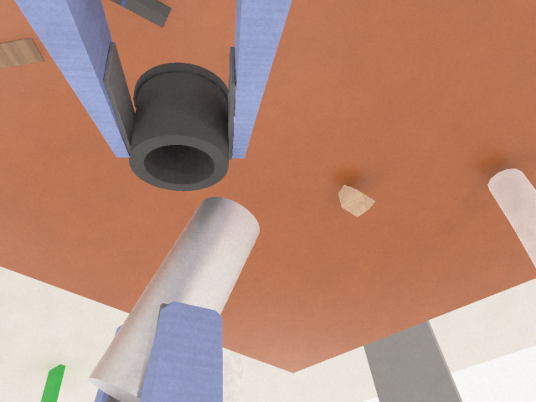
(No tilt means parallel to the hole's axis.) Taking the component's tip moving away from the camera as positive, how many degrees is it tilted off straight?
8°
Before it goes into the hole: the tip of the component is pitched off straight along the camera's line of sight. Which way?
Away from the lens
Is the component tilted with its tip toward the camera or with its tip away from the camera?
It's tilted 8° with its tip away from the camera.
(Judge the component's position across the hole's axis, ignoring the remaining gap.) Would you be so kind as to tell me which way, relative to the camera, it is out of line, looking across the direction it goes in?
Away from the camera
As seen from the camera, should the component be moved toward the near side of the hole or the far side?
near
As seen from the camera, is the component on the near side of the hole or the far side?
far
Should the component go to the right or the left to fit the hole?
It should go to the left.
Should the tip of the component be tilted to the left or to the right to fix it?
The tip should be tilted to the left.
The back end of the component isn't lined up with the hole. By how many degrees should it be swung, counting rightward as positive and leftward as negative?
+26°
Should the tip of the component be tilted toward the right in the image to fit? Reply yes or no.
no
